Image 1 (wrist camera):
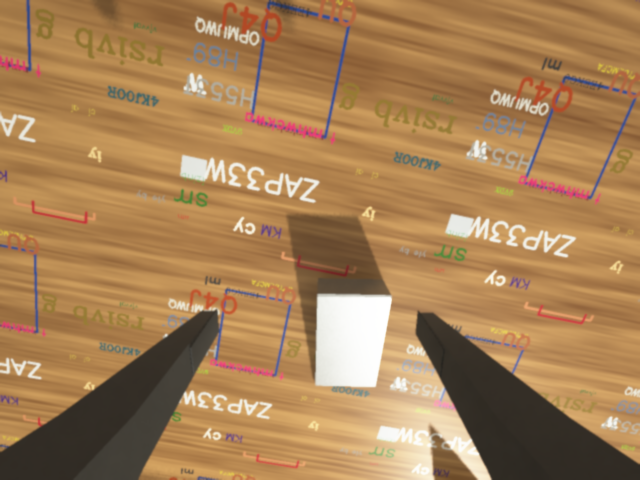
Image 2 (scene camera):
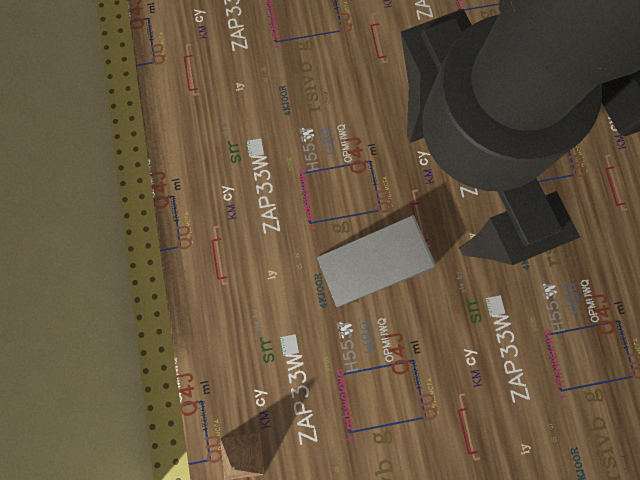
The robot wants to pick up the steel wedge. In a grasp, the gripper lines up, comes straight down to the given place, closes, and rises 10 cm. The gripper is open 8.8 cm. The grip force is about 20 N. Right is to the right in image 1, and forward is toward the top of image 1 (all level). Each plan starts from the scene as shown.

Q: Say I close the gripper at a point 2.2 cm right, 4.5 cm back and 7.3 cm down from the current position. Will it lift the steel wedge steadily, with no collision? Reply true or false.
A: true

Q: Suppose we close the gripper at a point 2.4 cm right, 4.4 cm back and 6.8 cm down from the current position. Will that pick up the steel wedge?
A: Yes

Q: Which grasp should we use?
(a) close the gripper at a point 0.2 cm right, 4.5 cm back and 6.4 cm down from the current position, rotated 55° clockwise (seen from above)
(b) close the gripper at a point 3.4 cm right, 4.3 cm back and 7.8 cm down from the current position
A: (b)

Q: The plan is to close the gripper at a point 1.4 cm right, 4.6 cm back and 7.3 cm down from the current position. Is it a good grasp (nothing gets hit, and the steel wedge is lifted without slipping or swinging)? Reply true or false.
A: true

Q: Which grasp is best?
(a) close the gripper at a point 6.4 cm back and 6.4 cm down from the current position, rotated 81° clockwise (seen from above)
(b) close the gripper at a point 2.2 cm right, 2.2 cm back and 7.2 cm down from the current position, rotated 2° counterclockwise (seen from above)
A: (b)

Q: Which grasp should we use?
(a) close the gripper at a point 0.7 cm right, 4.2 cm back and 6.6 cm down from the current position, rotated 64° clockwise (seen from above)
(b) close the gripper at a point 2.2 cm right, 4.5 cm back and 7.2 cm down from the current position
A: (b)
